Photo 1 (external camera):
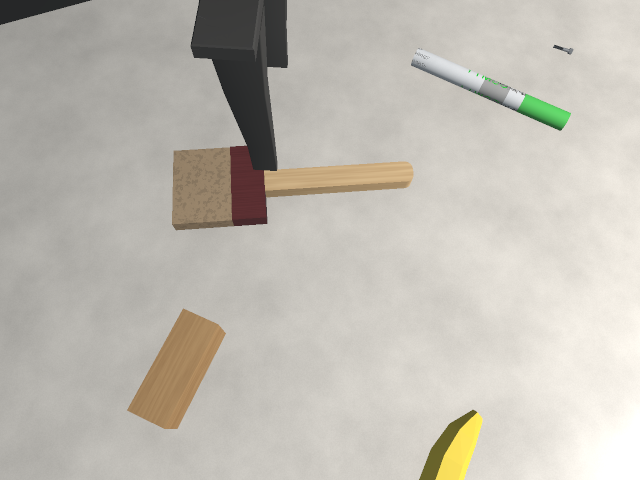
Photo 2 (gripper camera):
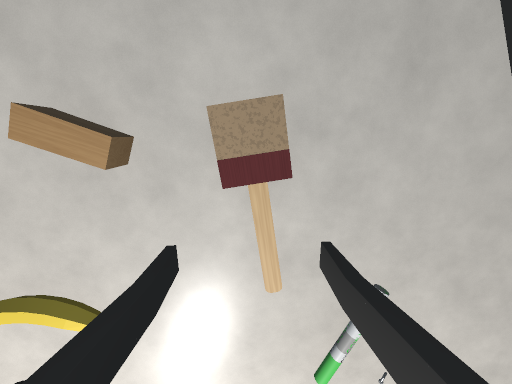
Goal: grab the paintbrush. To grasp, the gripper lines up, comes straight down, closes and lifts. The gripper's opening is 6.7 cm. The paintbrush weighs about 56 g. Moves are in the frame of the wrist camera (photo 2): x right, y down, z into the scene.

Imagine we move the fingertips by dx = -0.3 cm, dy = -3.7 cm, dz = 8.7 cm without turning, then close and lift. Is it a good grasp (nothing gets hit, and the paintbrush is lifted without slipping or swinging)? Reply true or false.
false
